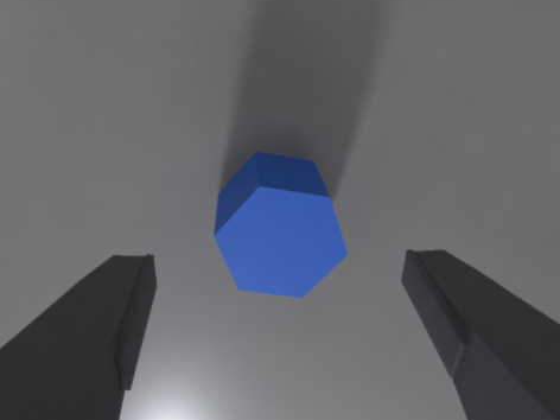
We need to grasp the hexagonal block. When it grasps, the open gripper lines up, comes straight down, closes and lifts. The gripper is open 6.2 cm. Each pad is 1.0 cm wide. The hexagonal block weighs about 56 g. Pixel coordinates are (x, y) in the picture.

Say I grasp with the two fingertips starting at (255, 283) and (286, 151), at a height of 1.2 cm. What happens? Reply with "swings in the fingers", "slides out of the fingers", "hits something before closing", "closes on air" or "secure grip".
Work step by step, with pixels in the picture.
Way in: clear.
The fingers overlap it by 2.6 cm from their tips.
Width at the pads: 4.2 cm
Once gripped, the pads press on it head-on.
Weight: about 56 g
Center of mass: (278, 222), 0.2 cm horizontally from the middle of where it's gripped
The pads can hold that.
Answer: secure grip
